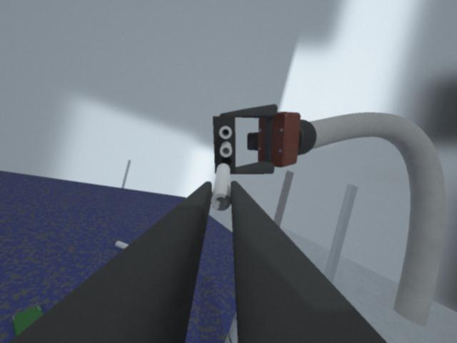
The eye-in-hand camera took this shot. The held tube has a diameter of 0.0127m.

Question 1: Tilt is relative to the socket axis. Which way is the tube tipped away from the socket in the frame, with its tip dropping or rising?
rising

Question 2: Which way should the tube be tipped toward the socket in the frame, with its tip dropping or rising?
dropping

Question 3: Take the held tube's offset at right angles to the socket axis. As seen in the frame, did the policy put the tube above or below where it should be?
Above

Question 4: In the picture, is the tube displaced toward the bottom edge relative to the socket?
No

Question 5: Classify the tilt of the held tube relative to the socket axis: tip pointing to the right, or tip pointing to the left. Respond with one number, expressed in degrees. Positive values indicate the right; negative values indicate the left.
+0.2

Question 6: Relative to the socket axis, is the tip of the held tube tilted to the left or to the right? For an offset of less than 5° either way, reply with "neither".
neither
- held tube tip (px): (223, 169)
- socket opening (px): (226, 161)
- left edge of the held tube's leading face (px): (217, 169)
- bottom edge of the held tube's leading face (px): (223, 175)
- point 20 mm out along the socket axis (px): (226, 164)
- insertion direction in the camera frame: [0.03, -0.25, 0.97]
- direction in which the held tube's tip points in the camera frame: [0.04, -0.32, 0.95]

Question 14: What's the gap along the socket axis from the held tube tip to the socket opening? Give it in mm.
Unclear when looking along the axis: roughly 52 to 75 mm. A look from the side would help.
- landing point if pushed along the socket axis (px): (224, 159)
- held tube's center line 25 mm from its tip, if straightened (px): (222, 176)
